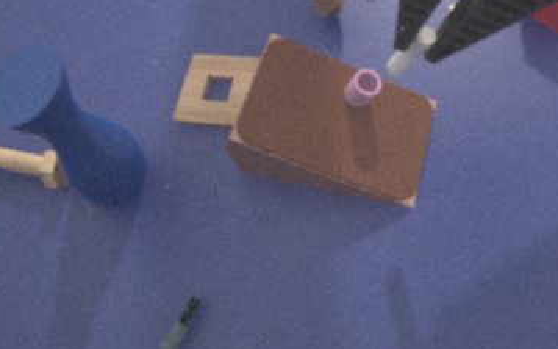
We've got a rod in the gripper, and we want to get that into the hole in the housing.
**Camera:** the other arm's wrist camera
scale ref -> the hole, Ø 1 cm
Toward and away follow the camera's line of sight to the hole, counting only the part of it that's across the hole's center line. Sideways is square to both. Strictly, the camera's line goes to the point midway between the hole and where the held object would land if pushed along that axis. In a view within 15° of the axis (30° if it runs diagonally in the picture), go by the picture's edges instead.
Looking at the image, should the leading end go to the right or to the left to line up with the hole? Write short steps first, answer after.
Leading end at (395, 67), hole at (367, 82)
Gap along the axis ≈ 20.3 mm
Pushed straight in, it lands at (378, 87)
Its miss has a component of 11.3 px to the right
Scale that way ≈ 2.25 px/mm
Offset = 11.3 / 2.25 = 5.0 mm
Answer: left
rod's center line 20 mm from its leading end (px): (415, 47)
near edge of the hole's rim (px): (361, 89)
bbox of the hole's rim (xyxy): [357, 71, 378, 92]
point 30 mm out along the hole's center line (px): (393, 52)
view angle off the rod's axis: 33°
